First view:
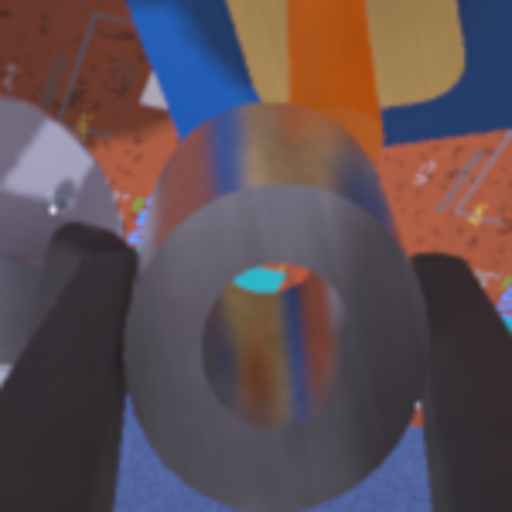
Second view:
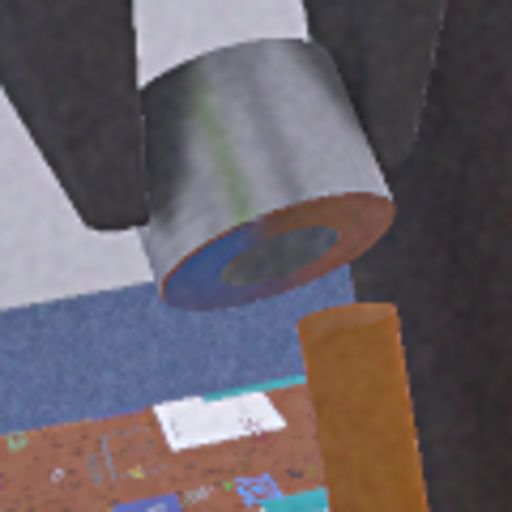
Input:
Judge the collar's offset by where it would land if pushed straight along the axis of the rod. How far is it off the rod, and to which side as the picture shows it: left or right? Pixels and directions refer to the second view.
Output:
5.6 mm to the left
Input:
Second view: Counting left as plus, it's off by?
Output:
5.6 mm
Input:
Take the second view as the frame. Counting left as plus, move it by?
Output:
-5.6 mm
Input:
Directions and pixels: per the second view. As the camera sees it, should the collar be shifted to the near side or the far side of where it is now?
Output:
the far side
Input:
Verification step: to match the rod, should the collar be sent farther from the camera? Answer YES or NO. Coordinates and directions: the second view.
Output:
YES
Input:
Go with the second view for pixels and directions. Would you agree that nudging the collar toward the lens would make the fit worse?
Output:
Yes
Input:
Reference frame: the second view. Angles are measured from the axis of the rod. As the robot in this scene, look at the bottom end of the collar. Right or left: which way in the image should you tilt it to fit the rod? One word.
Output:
left
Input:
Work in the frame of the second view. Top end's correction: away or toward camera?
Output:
toward
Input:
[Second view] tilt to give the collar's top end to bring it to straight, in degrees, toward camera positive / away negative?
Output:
+29°
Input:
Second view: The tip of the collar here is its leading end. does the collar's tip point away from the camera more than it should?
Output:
no
